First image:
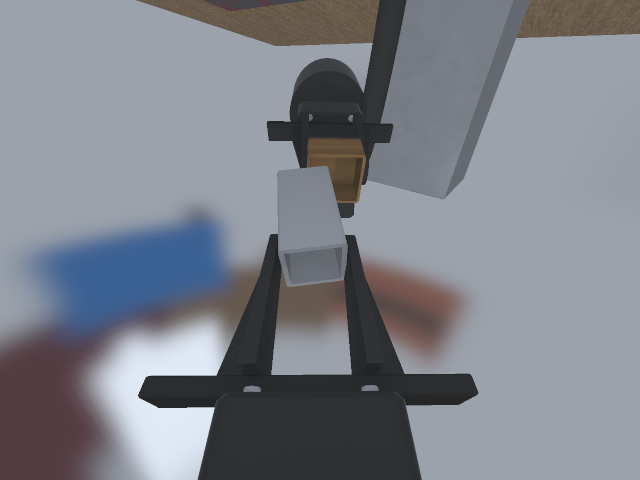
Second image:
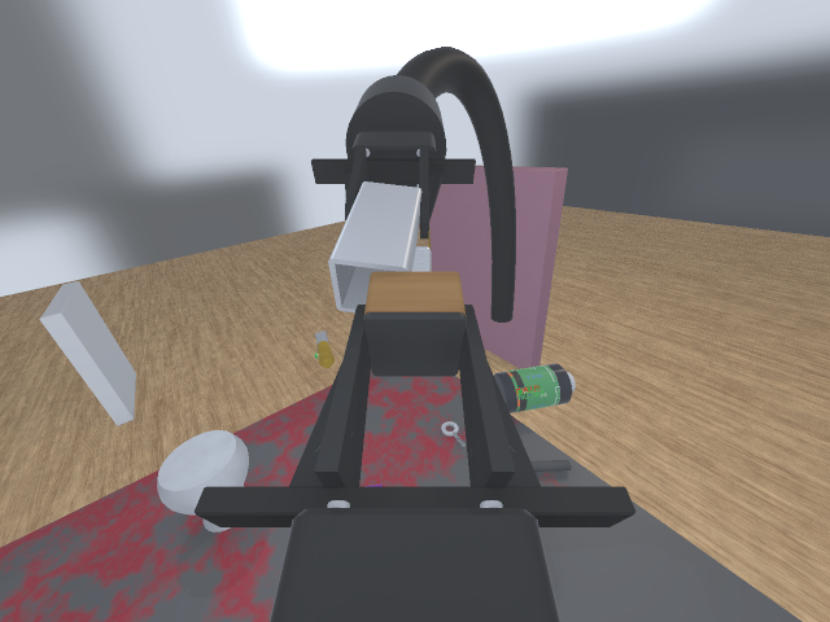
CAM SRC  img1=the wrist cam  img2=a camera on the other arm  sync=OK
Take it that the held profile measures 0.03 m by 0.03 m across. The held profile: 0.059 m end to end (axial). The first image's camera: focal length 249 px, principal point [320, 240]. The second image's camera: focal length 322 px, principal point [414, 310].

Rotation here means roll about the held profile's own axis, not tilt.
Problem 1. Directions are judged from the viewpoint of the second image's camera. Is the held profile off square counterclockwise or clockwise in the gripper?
Clockwise

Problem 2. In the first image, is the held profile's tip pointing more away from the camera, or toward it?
Away

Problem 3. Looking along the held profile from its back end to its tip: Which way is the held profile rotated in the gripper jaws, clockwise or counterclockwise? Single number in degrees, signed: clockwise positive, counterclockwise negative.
-4
